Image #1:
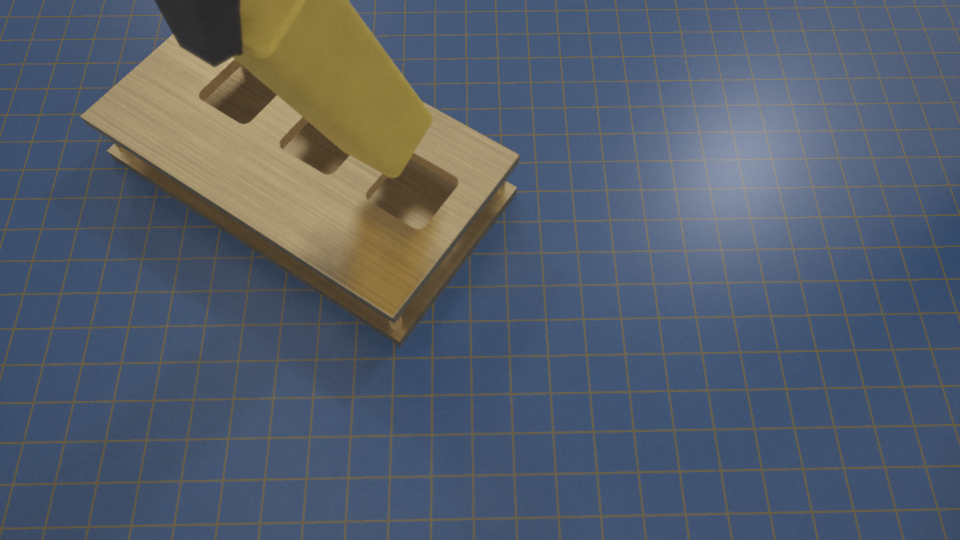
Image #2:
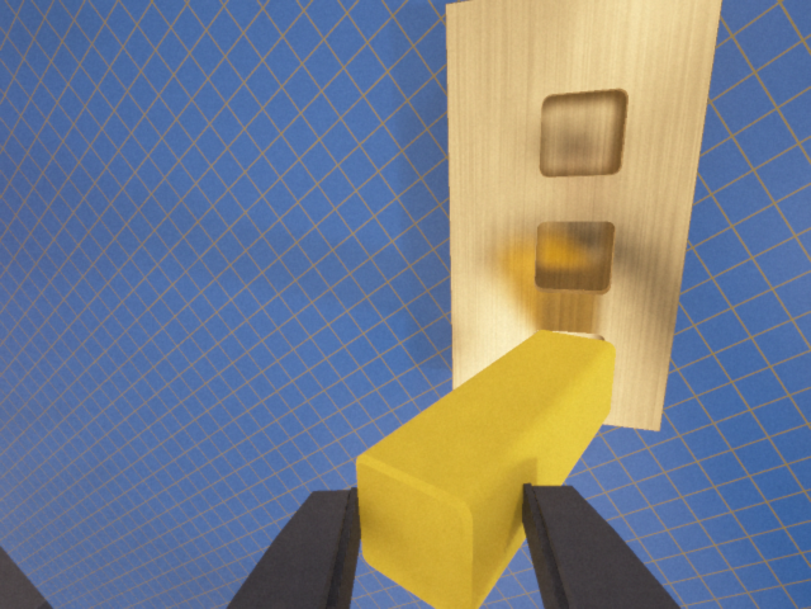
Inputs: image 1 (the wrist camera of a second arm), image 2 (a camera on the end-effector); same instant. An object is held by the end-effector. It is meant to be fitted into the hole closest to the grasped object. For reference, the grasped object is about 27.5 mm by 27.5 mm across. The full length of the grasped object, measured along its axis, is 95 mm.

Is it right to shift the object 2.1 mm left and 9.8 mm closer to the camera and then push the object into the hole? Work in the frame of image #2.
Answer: No. That move goes the wrong way. Tilt the object's tail end 19° right and 4° farther from the camera, pivoting on its leading end. Move the object 2.1 mm left and 9.8 mm farther from the camera. Then push it straight in.

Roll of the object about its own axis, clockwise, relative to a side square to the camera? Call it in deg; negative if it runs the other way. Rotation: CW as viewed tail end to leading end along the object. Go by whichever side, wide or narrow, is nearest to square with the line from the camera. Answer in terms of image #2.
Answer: -34
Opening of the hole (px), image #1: [412, 188]
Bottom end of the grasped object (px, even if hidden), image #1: [386, 133]
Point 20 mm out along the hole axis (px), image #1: [408, 159]
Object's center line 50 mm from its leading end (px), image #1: [329, 71]
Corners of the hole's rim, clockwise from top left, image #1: [404, 147], [462, 180], [420, 232], [362, 197]
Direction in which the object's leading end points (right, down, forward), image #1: [0.22, 0.19, 0.96]
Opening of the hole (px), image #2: [566, 363]
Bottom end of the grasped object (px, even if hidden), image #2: [572, 371]
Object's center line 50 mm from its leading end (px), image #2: [509, 435]
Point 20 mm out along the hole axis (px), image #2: [566, 386]
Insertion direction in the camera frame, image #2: [0.32, -0.31, 0.90]
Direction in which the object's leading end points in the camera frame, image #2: [0.62, -0.23, 0.75]
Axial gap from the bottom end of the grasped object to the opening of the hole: 26.9 mm
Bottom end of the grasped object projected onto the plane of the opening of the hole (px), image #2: [571, 341]
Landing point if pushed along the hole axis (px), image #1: [394, 174]
